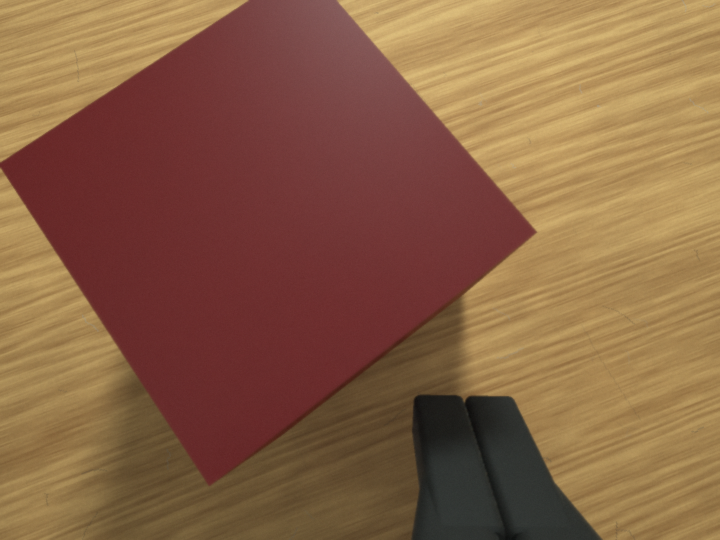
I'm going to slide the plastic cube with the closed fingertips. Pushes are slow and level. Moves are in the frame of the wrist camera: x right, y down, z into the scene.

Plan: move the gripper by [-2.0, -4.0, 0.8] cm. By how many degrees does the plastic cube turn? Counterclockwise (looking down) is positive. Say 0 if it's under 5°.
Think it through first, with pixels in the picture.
The push goes from [462, 416] to [358, 218].
In the picture, it goes mostly up.
The center of mass is at [290, 245]. Projected to the push's height, it's at [292, 249].
The push's line passes right of the center of mass.
Pushing up, right of the center of mass, turns it counterclockwise.
Answer: 24

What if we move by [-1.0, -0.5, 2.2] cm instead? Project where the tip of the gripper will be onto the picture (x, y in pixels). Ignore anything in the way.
[401, 369]

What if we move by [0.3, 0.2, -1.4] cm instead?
[498, 454]

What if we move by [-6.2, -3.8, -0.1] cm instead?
[146, 224]

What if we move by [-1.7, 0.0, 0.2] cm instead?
[375, 413]
